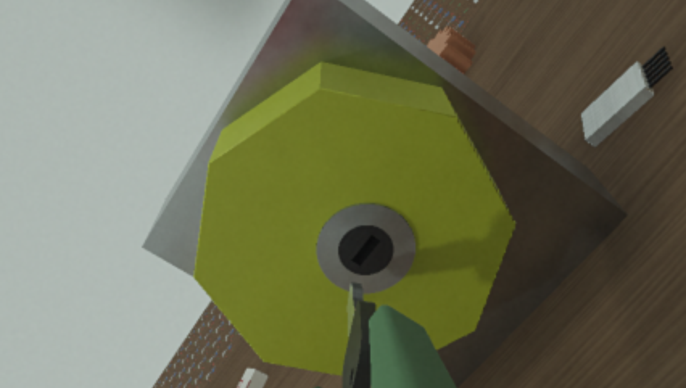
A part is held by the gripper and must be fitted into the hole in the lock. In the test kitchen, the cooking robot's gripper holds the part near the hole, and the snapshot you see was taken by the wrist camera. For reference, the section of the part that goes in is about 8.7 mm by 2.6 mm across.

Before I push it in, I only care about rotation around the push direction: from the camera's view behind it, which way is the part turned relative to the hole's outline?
Counterclockwise
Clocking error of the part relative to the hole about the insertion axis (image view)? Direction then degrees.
CCW 25 deg
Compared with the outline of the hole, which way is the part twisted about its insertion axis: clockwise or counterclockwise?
It's twisted counterclockwise.
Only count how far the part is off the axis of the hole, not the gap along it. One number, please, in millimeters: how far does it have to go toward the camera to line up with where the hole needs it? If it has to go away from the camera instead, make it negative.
+5 mm
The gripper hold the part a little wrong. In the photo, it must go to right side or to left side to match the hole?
Right side
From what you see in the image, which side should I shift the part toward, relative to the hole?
The right
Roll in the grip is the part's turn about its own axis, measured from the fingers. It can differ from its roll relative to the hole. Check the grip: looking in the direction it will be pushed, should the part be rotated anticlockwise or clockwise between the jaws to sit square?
It should be rotated clockwise between the jaws.
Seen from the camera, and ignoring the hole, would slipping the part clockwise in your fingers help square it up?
Yes
